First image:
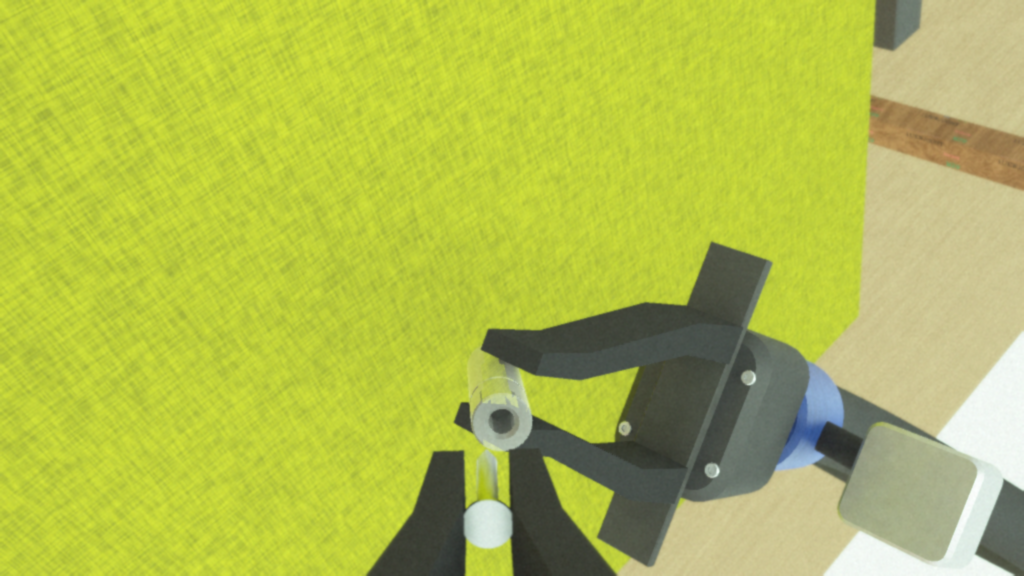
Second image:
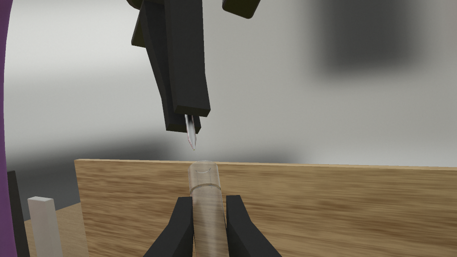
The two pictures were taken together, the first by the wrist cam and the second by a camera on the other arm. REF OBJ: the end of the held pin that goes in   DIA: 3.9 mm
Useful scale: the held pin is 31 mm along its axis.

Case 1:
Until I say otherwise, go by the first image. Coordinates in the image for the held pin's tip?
[486, 450]
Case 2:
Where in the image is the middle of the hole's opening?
[501, 422]
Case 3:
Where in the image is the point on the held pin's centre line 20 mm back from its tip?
[487, 495]
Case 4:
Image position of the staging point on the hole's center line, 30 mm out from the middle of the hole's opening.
[511, 478]
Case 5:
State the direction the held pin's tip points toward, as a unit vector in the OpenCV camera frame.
[-0.03, -0.23, 0.97]
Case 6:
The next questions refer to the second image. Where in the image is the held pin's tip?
[194, 149]
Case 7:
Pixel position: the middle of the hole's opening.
[202, 167]
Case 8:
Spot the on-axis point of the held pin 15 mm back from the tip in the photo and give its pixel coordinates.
[189, 124]
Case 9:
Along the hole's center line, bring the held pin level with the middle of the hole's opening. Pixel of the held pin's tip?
[196, 172]
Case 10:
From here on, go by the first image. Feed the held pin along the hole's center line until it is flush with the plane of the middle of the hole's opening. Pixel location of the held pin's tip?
[484, 430]
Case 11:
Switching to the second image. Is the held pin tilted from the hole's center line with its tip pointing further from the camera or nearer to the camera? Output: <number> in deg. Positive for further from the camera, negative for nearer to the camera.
-1
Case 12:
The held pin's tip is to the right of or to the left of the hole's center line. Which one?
Left
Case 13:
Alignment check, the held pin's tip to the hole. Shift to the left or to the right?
Right
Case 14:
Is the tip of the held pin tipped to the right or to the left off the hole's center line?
Right
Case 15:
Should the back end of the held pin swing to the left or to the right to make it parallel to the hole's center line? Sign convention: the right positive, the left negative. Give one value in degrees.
3
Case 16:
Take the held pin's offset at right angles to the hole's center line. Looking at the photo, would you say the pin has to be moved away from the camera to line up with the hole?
No
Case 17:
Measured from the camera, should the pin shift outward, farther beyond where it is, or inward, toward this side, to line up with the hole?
Inward
